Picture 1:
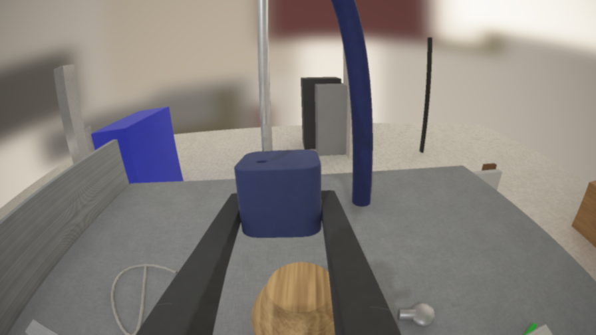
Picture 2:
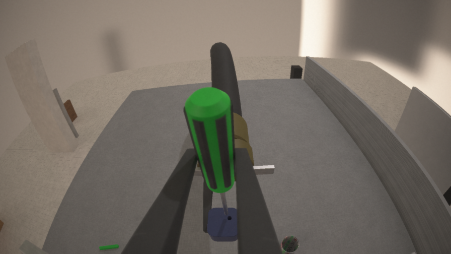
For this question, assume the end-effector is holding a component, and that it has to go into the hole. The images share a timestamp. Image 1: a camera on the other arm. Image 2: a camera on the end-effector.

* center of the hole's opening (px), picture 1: (261, 161)
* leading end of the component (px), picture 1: (267, 151)
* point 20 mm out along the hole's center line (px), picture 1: (258, 108)
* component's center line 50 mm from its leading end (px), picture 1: (262, 15)
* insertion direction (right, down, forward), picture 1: [0.04, 0.96, 0.27]
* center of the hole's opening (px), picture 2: (229, 218)
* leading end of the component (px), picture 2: (226, 213)
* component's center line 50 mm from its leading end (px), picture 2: (222, 193)
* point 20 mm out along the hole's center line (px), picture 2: (228, 211)
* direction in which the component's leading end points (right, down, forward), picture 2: [0.06, 0.70, 0.71]
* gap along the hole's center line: 5 mm
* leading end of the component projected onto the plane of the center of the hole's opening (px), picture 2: (226, 215)
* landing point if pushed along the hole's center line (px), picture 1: (268, 163)
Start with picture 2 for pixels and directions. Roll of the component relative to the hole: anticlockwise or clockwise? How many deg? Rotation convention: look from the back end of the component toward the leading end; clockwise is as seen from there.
Hard to tell from this view: probably between 53° clockwise and 11° anticlockwise. A closer look or another angle would help.
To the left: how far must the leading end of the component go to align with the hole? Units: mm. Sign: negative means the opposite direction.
-2
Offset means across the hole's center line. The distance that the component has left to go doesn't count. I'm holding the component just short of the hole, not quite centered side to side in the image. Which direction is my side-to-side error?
Leftward.
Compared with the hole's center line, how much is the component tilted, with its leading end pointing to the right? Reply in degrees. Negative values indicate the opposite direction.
0
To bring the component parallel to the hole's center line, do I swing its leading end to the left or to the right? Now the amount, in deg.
0°
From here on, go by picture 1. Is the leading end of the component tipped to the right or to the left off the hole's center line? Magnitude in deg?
0°
